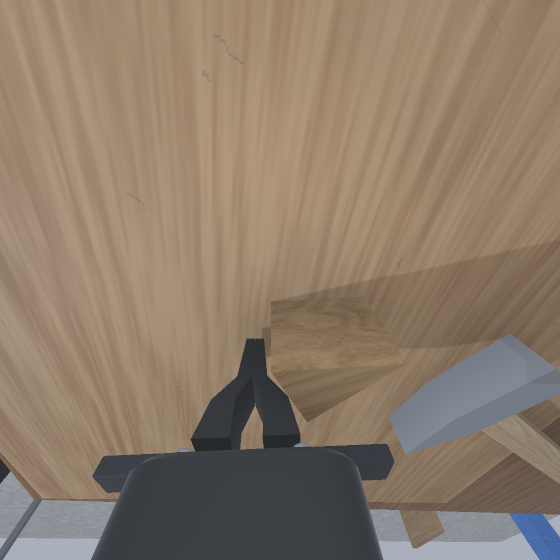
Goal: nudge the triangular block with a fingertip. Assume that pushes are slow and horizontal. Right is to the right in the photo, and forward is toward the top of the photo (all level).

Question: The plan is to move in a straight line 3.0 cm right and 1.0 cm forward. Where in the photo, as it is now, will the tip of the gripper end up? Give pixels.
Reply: (314, 338)

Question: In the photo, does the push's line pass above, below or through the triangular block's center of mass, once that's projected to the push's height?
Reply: Below it

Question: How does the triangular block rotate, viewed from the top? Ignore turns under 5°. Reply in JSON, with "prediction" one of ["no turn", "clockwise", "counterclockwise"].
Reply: {"prediction": "counterclockwise"}
